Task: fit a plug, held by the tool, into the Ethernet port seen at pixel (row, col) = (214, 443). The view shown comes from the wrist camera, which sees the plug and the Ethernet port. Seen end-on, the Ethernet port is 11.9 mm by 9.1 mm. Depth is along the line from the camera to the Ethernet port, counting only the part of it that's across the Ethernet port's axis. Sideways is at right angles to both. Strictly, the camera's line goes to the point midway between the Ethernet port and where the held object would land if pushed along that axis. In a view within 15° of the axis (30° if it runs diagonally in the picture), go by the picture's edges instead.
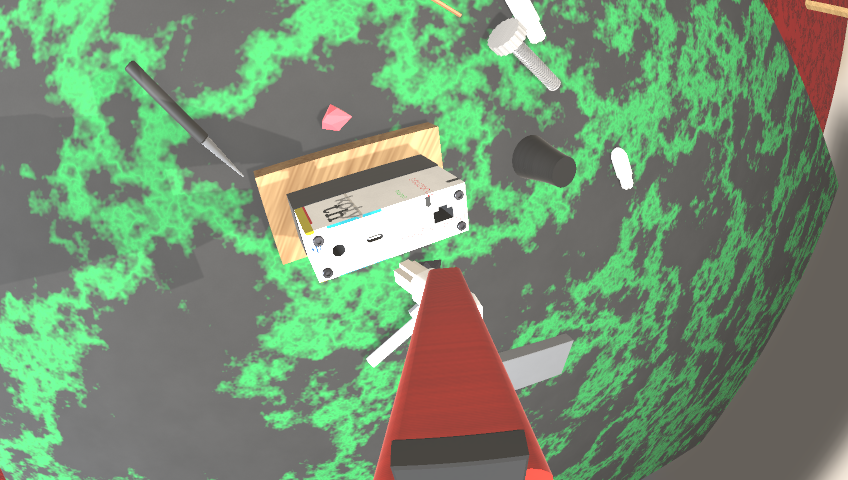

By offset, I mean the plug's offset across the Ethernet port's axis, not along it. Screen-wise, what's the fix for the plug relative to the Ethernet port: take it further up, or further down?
Take it further up on the screen.
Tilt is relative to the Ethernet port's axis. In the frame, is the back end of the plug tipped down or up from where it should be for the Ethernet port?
up
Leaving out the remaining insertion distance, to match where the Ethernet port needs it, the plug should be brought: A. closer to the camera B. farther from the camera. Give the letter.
B
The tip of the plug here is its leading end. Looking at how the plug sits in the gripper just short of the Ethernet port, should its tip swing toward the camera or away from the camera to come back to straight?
Its tip should swing 4.6° away from the camera.
